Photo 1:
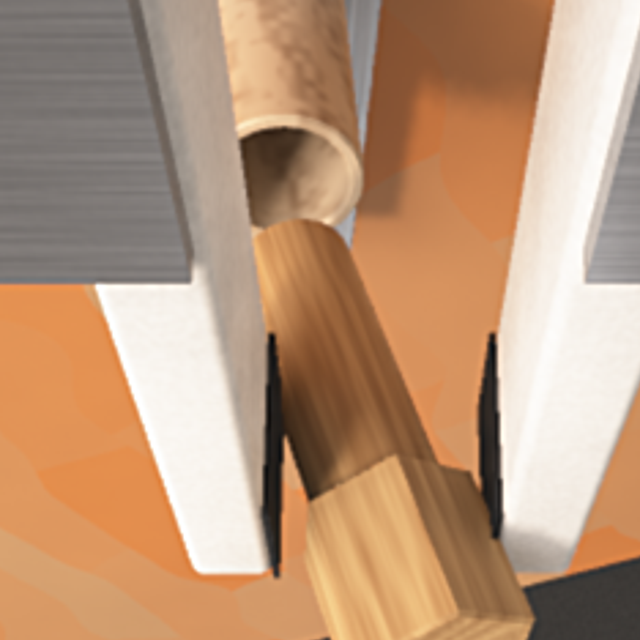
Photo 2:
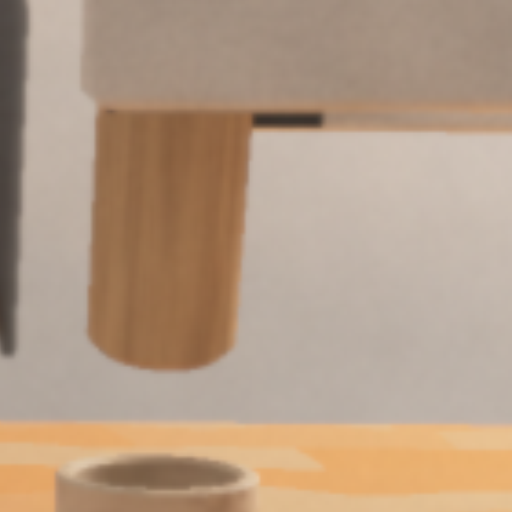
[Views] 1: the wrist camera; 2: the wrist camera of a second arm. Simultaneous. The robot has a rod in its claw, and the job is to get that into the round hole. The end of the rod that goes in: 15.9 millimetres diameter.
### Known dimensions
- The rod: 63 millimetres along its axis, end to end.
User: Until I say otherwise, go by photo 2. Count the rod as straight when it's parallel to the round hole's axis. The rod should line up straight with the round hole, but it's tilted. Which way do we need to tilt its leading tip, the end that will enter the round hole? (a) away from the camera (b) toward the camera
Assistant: b
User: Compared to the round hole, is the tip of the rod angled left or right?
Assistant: Left.
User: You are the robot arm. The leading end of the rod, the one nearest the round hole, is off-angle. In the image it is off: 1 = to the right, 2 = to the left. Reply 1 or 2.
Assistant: 2
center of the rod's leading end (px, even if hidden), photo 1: (289, 263)
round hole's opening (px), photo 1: (283, 185)
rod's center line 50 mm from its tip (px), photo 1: (406, 570)
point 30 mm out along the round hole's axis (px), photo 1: (297, 368)
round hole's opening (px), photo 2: (157, 471)
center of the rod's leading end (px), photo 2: (160, 348)
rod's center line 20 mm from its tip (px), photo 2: (171, 165)
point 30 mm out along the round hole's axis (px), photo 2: (163, 189)
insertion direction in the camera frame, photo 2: [-0.04, 0.97, 0.25]
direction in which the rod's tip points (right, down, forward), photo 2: [-0.08, 0.88, 0.46]
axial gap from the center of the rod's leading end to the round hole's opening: 0.013 m
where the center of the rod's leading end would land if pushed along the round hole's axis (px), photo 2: (157, 471)
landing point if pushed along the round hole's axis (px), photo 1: (283, 184)
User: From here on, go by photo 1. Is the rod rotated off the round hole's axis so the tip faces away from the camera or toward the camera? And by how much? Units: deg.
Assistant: away, 6°
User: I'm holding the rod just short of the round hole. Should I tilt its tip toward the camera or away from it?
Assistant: Toward the camera.
